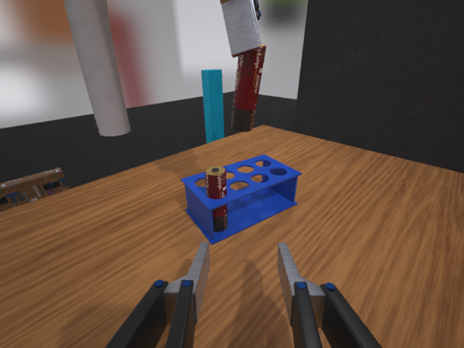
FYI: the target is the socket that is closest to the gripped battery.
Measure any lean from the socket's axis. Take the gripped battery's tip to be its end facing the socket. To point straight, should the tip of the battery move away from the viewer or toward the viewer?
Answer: toward
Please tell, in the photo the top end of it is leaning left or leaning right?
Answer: right
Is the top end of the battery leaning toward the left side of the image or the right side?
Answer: Right side
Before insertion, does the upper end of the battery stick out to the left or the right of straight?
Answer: right
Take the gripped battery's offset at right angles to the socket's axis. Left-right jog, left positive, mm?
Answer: 2.3 mm
